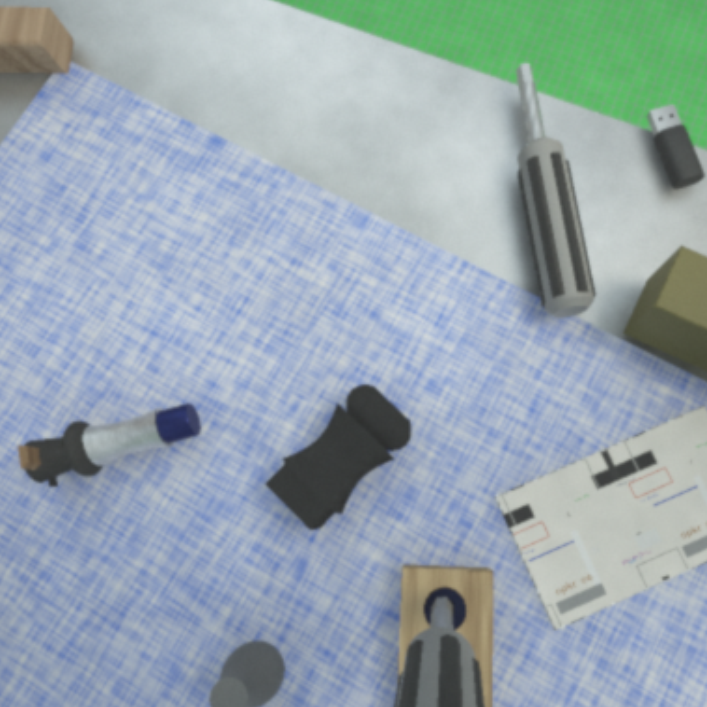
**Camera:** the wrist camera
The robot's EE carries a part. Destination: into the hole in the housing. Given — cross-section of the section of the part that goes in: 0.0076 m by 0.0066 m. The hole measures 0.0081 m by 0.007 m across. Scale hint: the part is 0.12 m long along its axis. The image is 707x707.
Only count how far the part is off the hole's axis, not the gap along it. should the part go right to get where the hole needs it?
yes
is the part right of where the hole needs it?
no
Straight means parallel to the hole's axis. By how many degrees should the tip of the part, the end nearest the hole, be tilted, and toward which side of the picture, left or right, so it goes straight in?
2° to the left
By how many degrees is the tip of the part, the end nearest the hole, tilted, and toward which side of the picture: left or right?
2° to the right
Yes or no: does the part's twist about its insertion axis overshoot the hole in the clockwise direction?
Yes
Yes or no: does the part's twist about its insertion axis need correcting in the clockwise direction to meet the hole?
No
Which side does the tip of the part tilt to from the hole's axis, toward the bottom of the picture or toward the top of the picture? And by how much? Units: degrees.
Up, 11°
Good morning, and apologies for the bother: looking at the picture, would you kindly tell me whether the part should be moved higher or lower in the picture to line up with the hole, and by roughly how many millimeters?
Lower, by 3.3 mm
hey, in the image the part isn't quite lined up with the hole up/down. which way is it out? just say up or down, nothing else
up
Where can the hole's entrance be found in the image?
(445, 610)
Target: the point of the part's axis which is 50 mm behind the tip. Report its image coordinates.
(439, 671)
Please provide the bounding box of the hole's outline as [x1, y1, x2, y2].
[435, 599, 454, 620]
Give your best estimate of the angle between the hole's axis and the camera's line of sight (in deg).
10°
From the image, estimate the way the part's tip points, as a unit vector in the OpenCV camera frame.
[0.07, -0.01, 1.00]
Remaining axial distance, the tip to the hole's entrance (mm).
Can't tell exactly when looking along the axis: about 3 to 28 mm. A look from the side would help.
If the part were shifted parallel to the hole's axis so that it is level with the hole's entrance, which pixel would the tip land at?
(441, 601)
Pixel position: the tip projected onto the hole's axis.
(446, 615)
